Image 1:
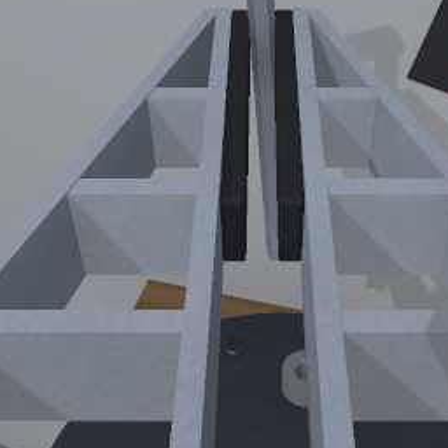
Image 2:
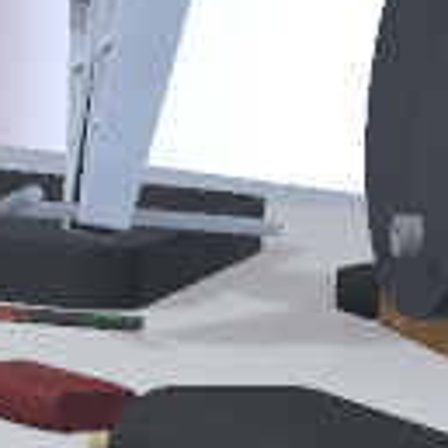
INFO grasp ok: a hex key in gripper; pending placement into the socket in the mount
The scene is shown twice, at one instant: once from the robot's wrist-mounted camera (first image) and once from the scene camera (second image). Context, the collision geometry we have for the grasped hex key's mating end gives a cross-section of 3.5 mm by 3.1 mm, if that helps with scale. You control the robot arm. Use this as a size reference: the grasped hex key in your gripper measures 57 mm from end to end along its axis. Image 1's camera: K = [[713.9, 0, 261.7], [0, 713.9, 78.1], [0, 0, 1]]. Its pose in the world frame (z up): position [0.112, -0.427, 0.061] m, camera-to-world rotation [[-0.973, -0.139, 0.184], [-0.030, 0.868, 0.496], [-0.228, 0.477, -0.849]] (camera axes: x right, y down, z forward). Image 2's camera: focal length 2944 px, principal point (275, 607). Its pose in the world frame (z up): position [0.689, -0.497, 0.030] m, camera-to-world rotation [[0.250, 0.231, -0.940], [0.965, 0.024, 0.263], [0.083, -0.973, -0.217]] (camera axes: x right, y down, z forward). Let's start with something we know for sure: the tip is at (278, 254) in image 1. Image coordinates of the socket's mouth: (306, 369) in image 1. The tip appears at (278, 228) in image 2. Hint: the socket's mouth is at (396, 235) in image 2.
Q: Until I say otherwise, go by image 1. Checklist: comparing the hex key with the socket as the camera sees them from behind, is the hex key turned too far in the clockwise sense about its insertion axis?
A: No
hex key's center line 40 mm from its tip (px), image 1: (262, 31)
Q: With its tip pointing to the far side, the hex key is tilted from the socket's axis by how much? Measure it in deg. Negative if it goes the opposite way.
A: +1
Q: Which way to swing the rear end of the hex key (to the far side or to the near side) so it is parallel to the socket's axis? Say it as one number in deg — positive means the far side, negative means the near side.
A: +1
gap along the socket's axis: 26 mm
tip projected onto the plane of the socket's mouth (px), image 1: (272, 364)
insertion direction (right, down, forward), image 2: [0.96, 0.02, 0.26]
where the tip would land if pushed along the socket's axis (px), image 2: (405, 236)
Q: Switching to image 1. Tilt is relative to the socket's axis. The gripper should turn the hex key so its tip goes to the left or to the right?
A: So the tip goes to the left.
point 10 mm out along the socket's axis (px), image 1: (309, 331)
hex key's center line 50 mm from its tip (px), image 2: (33, 209)
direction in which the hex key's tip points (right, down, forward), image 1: [0.06, 0.86, 0.50]
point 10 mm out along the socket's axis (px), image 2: (348, 232)
